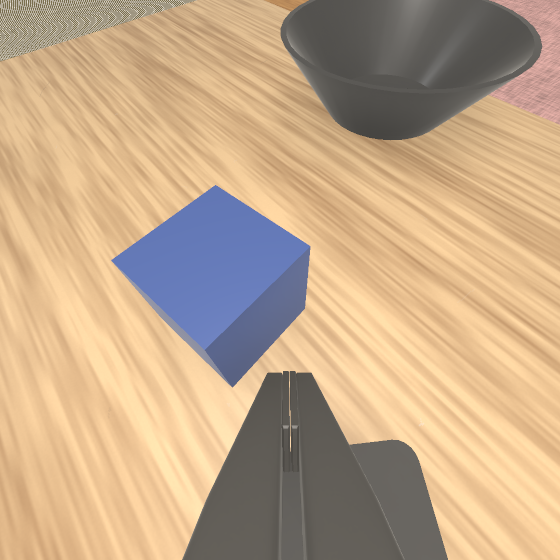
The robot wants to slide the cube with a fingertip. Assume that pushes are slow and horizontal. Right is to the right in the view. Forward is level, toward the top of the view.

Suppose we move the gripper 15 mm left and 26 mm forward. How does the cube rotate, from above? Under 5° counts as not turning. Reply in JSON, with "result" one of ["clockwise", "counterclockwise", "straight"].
{"result": "straight"}

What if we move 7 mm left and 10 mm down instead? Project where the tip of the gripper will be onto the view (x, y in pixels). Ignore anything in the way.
(270, 395)

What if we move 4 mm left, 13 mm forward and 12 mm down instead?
(279, 360)

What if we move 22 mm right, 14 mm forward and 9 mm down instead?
(347, 355)

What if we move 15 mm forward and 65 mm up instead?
(286, 222)
